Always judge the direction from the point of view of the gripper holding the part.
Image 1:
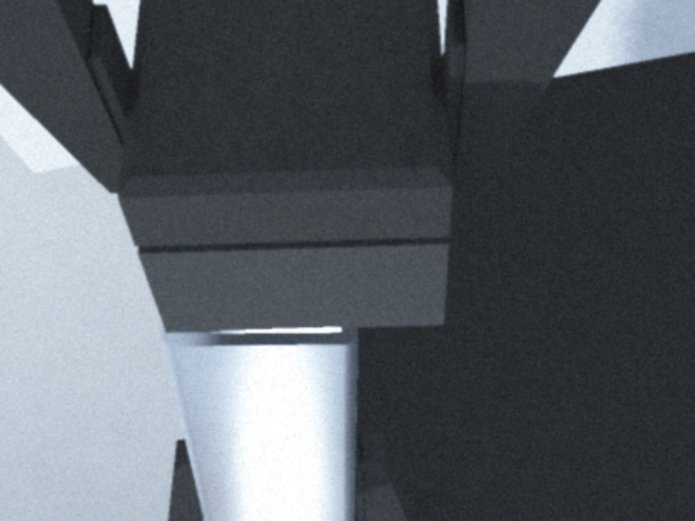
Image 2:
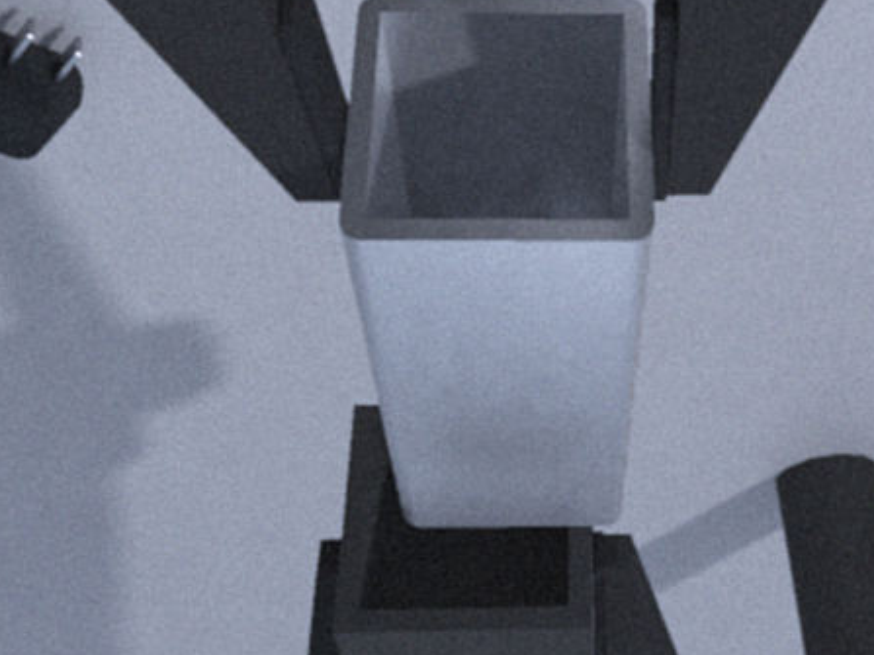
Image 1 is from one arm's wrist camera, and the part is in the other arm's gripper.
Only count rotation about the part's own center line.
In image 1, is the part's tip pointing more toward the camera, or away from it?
toward
